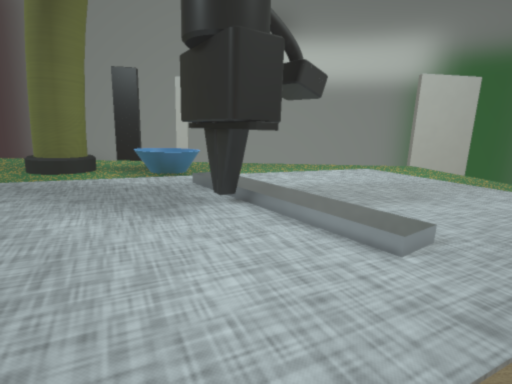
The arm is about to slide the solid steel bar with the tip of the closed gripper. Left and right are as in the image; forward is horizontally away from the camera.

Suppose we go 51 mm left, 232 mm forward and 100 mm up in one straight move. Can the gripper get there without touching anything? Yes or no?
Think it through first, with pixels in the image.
Path of the gripper's tip: (224, 193) to (209, 103)
Height above the table: 8 mm to 108 mm
Nothing is in the way.
Answer: Yes
